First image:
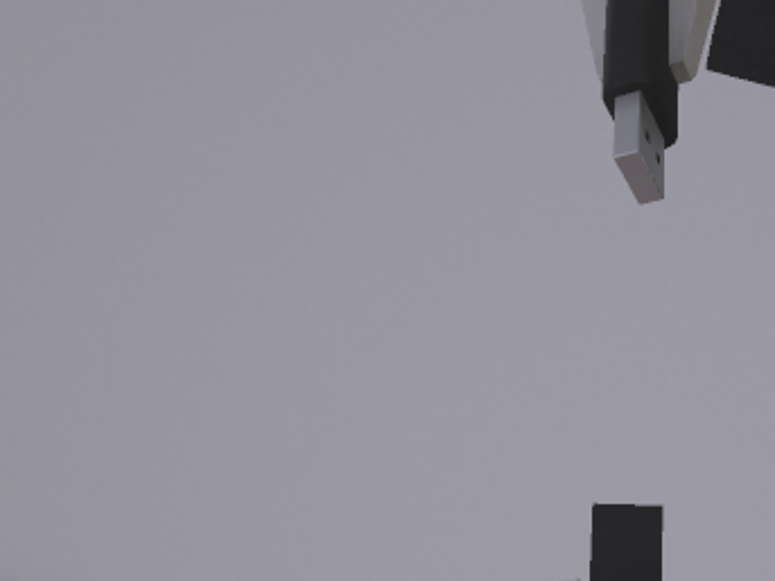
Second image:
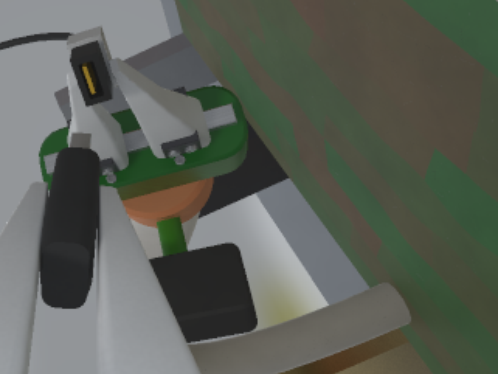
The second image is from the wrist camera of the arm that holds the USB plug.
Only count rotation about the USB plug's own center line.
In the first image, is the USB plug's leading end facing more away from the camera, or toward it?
Toward
